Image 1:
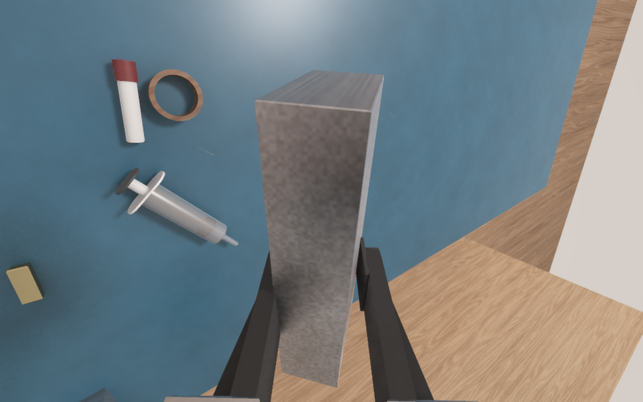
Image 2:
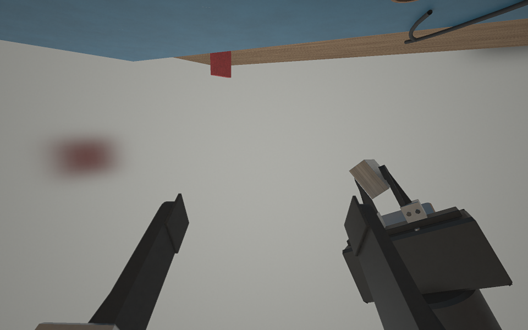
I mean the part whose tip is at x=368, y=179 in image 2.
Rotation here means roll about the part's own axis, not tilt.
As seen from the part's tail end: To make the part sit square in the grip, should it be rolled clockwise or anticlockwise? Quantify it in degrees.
13° anticlockwise

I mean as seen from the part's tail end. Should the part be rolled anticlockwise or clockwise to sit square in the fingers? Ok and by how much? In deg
13° anticlockwise

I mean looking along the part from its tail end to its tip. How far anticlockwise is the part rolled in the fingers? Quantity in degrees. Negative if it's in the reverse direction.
-13
